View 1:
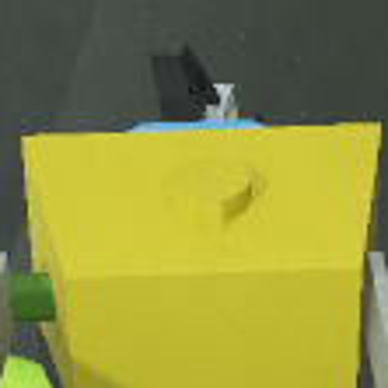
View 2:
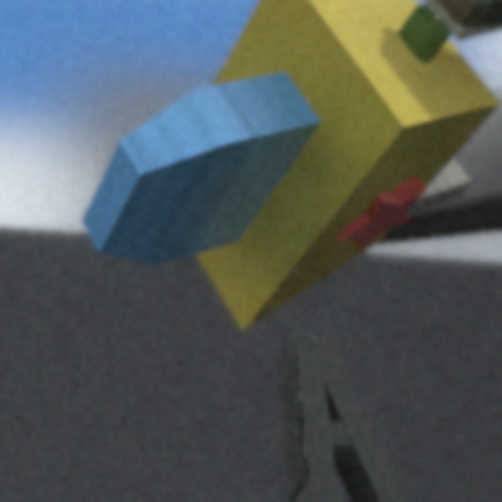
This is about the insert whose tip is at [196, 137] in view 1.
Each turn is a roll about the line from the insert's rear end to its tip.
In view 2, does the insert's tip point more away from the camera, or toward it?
toward

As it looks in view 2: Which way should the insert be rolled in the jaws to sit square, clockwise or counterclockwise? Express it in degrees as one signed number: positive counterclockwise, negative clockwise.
0

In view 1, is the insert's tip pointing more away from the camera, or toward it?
away
